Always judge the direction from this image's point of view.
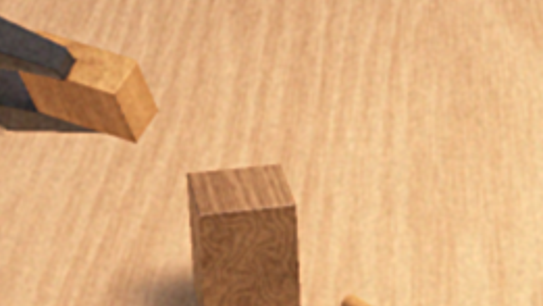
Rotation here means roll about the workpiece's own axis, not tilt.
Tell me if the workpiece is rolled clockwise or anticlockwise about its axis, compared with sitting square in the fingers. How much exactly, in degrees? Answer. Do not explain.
clockwise, 11°
